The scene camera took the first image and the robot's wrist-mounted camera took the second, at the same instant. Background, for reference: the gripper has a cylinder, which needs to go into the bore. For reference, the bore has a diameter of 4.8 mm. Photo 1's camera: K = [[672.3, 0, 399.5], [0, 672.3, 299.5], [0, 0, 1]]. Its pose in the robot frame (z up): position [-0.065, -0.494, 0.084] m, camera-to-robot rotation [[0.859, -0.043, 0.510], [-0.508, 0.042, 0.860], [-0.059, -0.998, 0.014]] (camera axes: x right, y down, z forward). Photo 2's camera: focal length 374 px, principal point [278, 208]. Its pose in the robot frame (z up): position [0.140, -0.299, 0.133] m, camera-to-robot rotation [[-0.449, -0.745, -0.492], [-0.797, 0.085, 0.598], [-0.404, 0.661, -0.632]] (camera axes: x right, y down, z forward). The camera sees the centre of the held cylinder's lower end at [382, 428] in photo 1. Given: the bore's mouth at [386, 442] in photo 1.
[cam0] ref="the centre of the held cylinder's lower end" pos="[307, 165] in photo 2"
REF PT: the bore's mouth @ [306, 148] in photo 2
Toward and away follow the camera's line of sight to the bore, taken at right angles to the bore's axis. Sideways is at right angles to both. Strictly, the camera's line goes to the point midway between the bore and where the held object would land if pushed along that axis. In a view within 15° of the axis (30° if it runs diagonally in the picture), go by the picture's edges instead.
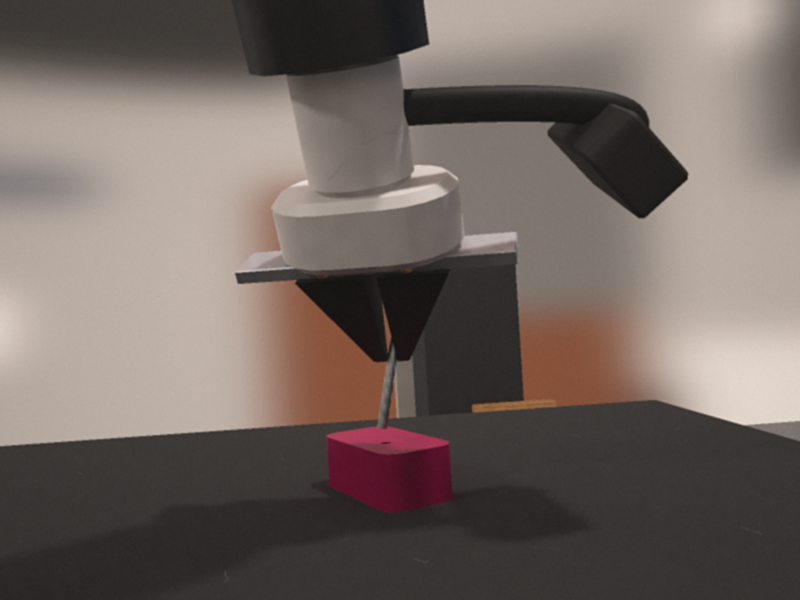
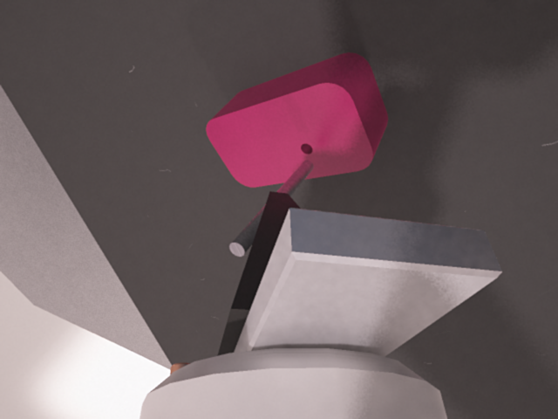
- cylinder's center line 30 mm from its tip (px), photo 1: [391, 361]
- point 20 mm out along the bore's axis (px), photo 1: [383, 398]
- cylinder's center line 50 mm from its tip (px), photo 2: [241, 244]
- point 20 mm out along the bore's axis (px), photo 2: [285, 181]
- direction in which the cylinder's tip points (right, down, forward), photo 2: [0.41, -0.50, 0.76]
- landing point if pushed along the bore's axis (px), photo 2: [314, 154]
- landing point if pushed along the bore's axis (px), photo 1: [383, 444]
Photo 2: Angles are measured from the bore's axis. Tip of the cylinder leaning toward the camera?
No
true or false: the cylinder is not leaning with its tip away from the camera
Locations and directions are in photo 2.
false
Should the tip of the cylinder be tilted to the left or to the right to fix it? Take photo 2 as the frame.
The tip should be tilted to the left.
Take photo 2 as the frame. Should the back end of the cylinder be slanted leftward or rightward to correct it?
It should be slanted rightward.
